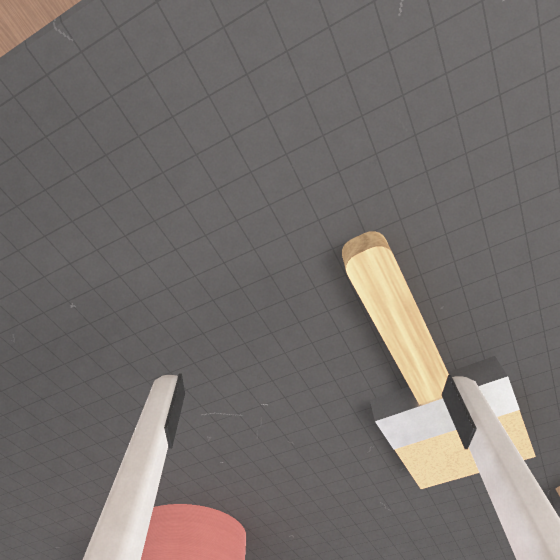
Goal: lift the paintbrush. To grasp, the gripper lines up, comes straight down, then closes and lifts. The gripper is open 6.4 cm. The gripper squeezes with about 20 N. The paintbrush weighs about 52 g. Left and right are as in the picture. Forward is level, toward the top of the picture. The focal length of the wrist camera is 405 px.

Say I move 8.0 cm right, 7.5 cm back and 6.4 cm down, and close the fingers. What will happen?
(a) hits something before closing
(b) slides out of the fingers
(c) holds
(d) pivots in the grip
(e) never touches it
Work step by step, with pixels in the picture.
Open fingertips: [396, 390] and [528, 390]
Their height above the table: 0.7 cm
Way in: clear.
The fingers overlap it by 0.6 cm from their tips.
Width at the pads: 5.0 cm
Once gripped, the pads press on it about 25° from head-on.
Weight: about 52 g
Center of mass: [439, 400], 0.9 cm horizontally from the middle of where it's gripped
The pads can hold that.
Answer: c

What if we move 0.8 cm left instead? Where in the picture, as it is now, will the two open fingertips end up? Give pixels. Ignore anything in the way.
[149, 383] and [410, 385]

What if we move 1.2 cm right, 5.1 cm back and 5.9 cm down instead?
[252, 361] and [398, 362]

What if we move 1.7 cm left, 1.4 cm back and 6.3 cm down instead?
[175, 285] and [337, 286]
